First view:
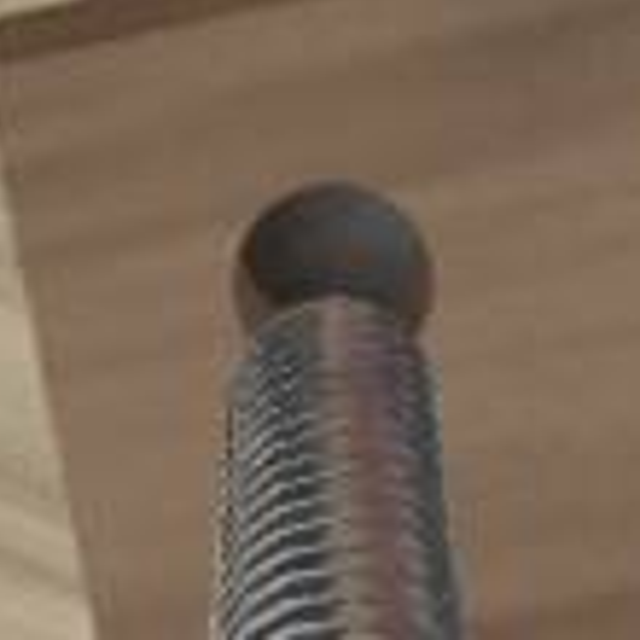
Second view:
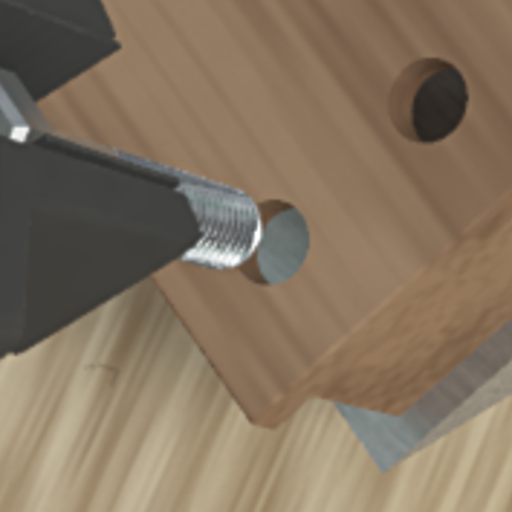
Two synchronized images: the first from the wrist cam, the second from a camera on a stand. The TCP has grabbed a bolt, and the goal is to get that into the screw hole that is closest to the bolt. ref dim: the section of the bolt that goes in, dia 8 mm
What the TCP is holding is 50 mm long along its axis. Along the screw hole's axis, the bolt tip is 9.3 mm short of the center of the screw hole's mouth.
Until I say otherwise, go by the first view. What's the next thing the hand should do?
It's lined up and straight, so slide it straight in.
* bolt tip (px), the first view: [333, 398]
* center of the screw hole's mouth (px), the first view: [333, 284]
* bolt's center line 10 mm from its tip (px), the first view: [335, 556]
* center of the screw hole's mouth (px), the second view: [270, 242]
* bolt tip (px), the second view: [226, 229]
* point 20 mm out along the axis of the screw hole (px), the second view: [172, 211]
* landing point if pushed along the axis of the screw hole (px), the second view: [270, 243]
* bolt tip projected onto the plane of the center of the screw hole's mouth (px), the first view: [330, 282]

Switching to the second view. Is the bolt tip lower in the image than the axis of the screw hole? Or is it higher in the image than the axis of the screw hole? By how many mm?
0 mm
